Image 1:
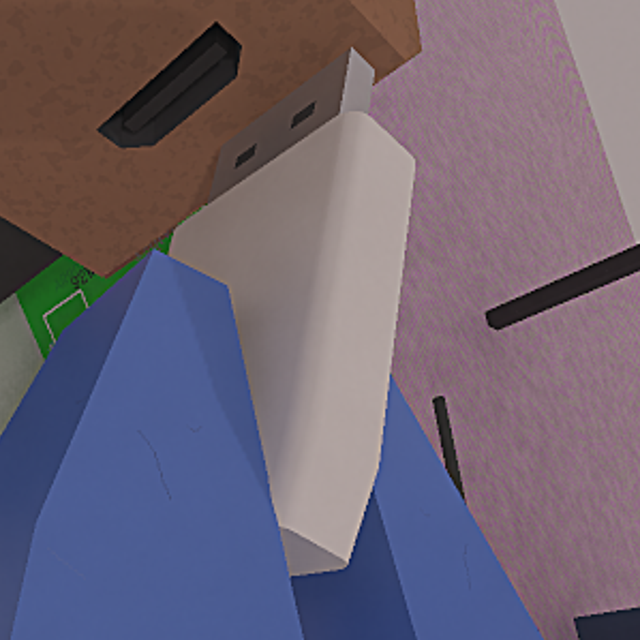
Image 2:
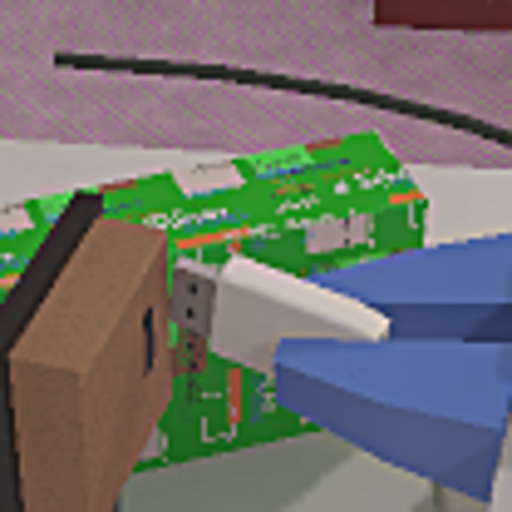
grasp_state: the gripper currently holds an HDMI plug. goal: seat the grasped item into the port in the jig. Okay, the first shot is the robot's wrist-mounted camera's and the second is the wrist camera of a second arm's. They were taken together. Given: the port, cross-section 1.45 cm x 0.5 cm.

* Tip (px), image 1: (300, 115)
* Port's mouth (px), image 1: (172, 96)
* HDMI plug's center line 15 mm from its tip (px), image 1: (271, 258)
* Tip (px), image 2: (176, 285)
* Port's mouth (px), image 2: (149, 339)
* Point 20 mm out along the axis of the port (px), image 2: (254, 360)
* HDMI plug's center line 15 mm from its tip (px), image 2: (251, 314)
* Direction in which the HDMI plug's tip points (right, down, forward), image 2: [-0.88, -0.39, 0.27]
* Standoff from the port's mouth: 2.9 mm
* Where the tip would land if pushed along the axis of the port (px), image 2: (161, 282)
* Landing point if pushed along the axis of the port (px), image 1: (299, 90)

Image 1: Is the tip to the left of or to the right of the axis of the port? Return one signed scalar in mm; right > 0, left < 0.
10.5

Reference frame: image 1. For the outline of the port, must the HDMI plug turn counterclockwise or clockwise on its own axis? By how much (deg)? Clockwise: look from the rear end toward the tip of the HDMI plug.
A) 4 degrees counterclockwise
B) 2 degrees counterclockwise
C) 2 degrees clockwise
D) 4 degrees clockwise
D

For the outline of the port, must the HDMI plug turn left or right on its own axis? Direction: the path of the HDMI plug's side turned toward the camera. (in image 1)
Right
